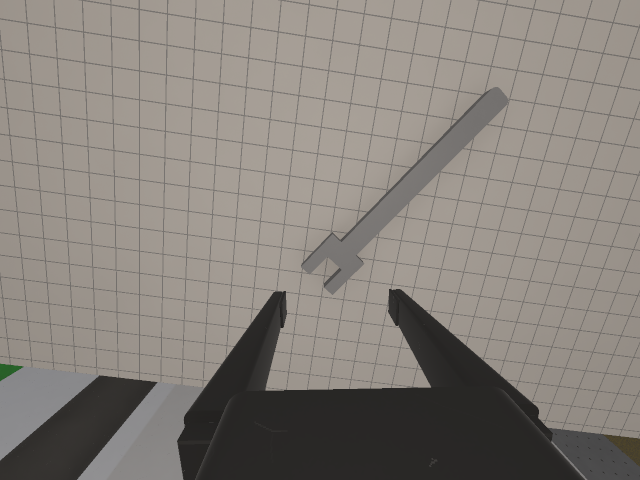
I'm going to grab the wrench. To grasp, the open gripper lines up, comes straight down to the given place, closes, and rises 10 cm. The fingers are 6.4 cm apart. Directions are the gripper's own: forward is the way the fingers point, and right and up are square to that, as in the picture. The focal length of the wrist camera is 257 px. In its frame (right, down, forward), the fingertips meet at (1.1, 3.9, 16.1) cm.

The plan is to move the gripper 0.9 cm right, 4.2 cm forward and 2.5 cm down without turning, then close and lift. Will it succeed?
No.

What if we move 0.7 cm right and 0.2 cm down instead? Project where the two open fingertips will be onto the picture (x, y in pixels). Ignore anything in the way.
(296, 304) and (398, 302)

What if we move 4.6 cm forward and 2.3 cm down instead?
(294, 303) and (372, 301)

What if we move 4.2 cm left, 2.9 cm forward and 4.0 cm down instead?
(239, 335) and (322, 334)

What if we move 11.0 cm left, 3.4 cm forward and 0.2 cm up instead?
(146, 283) and (231, 281)
